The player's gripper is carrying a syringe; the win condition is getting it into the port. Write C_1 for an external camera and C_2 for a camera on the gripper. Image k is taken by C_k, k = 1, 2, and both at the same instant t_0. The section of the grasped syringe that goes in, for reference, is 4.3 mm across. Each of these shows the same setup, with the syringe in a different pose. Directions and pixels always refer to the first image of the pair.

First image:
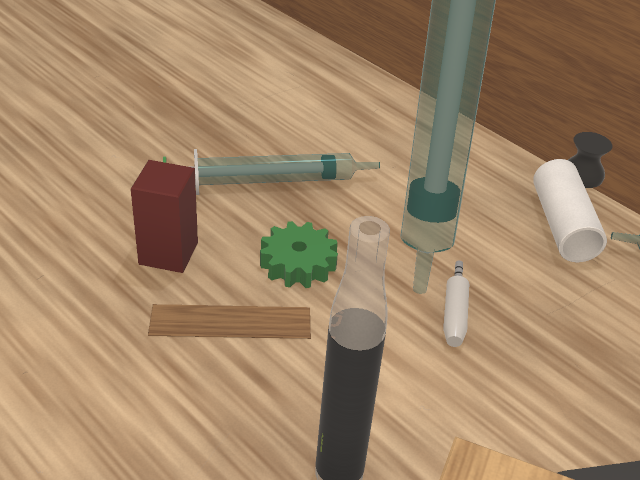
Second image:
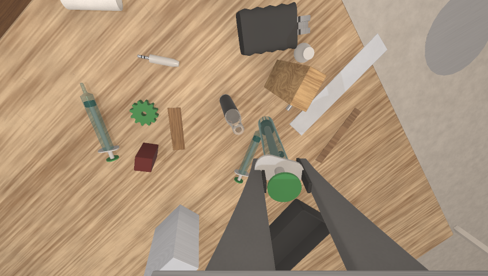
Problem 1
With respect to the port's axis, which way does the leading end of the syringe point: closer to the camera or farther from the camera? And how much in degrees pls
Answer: closer, 11°
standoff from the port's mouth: 0 mm

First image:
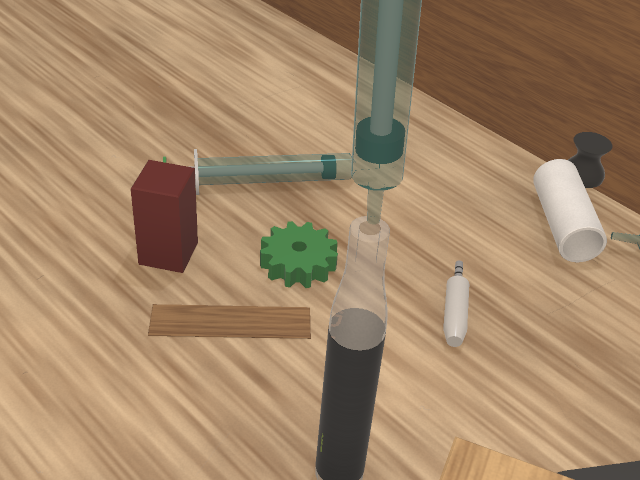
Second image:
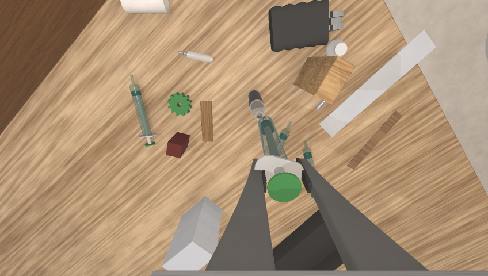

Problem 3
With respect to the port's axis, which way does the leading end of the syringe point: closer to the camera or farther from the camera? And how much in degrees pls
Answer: 0°
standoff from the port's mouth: 6 mm

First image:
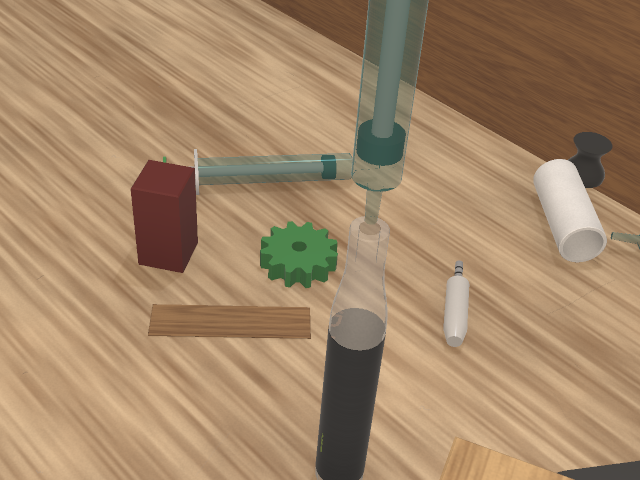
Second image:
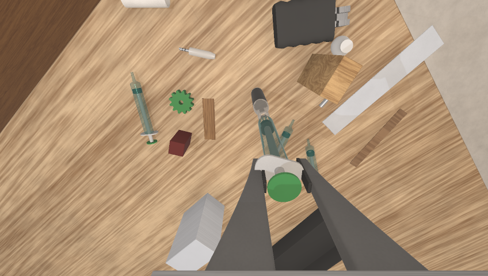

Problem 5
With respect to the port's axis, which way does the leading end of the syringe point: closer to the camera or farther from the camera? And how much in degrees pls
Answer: 0°
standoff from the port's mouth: 3 mm

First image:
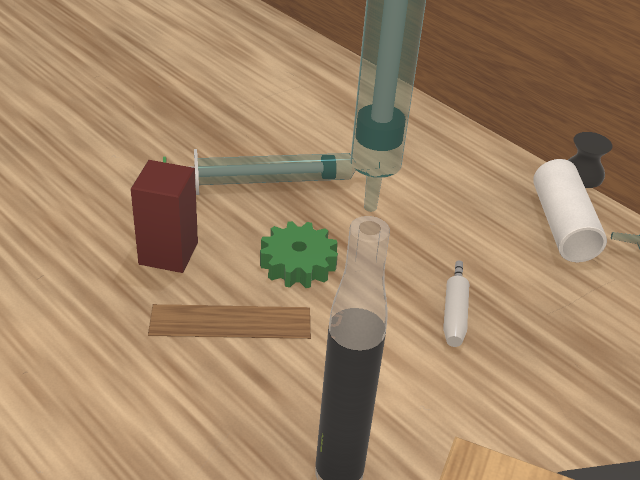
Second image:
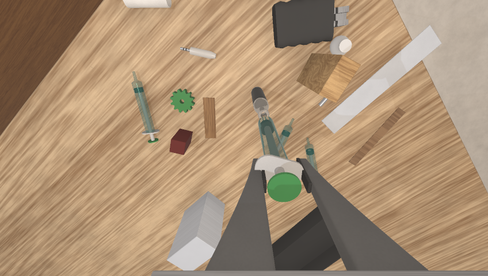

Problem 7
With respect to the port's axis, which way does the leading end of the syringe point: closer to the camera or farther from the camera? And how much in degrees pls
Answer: 0°
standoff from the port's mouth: 7 mm

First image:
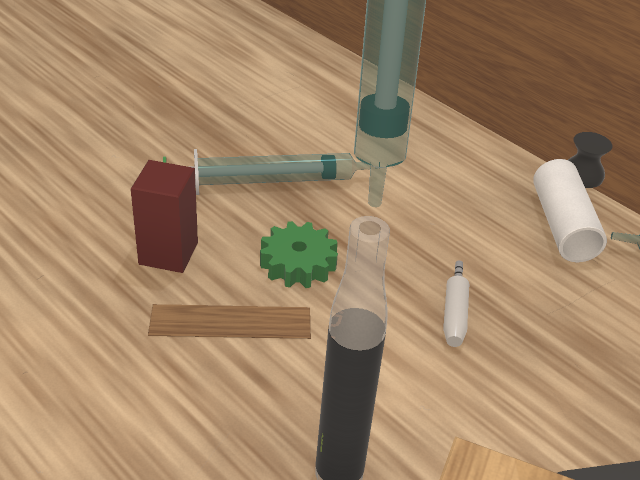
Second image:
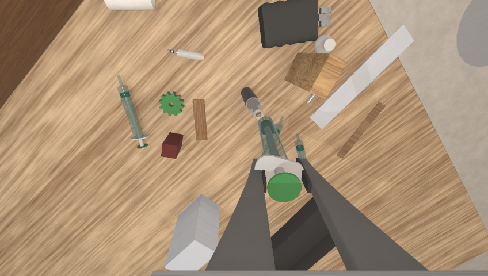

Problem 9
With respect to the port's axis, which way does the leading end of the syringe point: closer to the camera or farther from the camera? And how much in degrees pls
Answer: closer, 5°
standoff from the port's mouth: 11 mm
